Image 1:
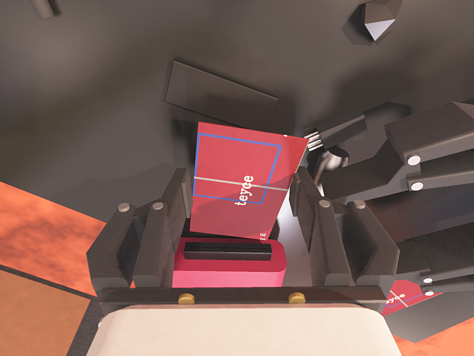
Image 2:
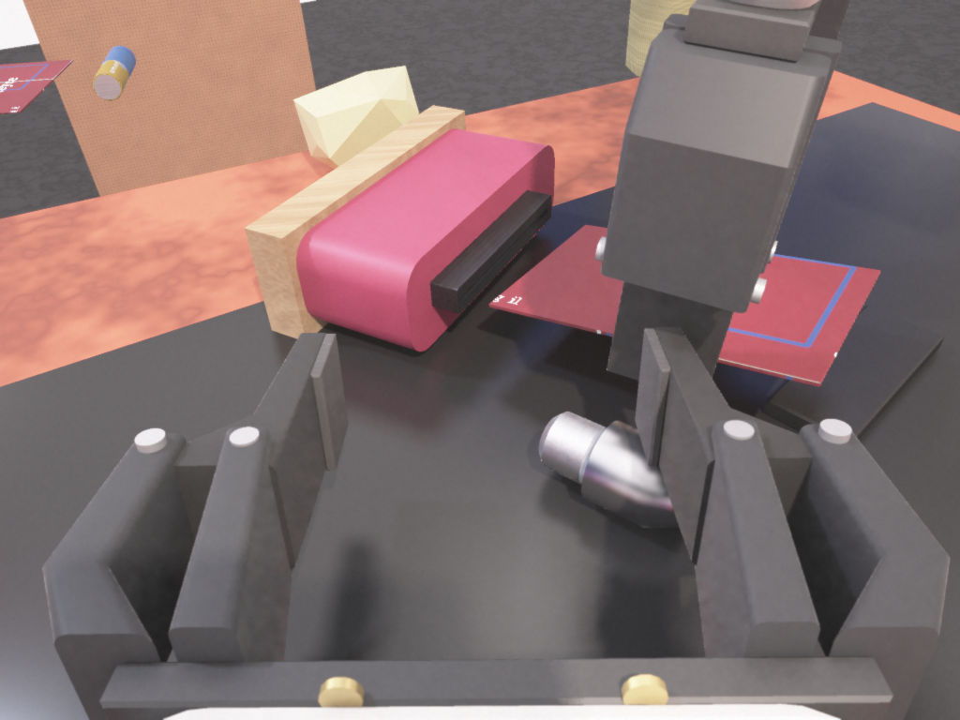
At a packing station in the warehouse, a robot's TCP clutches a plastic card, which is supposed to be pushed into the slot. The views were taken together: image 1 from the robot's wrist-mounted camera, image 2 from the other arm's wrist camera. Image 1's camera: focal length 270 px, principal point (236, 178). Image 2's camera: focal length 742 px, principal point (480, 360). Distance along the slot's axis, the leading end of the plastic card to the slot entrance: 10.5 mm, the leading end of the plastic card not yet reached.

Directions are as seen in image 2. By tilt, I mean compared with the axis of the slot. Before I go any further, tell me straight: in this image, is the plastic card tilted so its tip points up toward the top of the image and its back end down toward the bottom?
No
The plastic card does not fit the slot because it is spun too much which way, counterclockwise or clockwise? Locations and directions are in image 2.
clockwise
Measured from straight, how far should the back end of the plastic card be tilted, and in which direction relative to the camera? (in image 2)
10°, away from the camera
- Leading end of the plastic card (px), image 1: (229, 235)
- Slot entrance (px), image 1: (228, 247)
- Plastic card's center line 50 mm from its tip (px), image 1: (241, 184)
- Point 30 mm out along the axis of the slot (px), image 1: (229, 216)
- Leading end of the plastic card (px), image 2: (540, 262)
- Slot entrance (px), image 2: (509, 249)
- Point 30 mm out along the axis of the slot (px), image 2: (602, 272)
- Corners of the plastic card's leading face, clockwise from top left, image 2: (491, 301), (582, 226), (582, 228), (491, 304)
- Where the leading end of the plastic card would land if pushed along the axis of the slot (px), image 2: (509, 254)
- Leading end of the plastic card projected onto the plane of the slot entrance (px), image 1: (228, 245)
